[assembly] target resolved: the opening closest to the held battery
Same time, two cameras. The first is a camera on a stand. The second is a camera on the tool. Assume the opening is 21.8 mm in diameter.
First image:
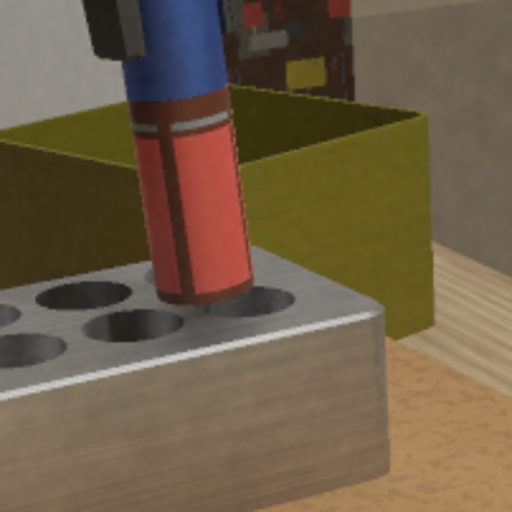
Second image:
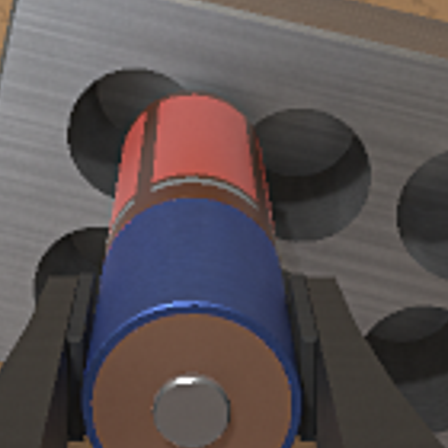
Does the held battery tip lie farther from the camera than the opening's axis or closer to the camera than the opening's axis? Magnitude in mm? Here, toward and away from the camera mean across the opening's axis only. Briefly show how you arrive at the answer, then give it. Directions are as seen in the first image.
The first image: tip at [205, 290], opening at [244, 301]
The second image: tip at [191, 156], opening at [136, 136]
Let g be the gap along the axis, d the offset away from the first image's camera, and s the offset to the right in the first image
s ≈ -8.1 mm
In the first image it looks 3.0 mm out along the axis: 0.95 g + 0.3 d = 3.0
In the second image it looks -0.2 mm out along the axis: 0.3 g + 0.91 d - 0.3 s = -0.2
Solving: g = 4.5 mm, d = -4.4 mm
So: 4.4 mm closer
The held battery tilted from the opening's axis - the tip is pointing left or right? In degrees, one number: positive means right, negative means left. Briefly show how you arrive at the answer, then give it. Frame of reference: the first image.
Tip at [205, 290]
50 mm back along its center line: [172, 59]
If it were straight, that would be at [189, 56]
The difference has a component of 17.5 px left
At about 4.89 px/mm, that's 17.5 / 4.89 = 3.6 mm
Its rear end leans asin(3.6 / 50) = 4° that way, so its tip points right
So: 4
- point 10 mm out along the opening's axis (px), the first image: [241, 256]
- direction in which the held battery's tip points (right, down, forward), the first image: [0.14, 0.95, 0.27]
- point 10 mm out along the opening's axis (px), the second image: [128, 155]
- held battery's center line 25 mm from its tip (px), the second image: [191, 220]
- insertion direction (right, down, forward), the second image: [0.06, -0.15, 0.99]
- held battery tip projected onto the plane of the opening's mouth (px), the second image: [193, 147]
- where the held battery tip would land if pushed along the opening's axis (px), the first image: [207, 310]
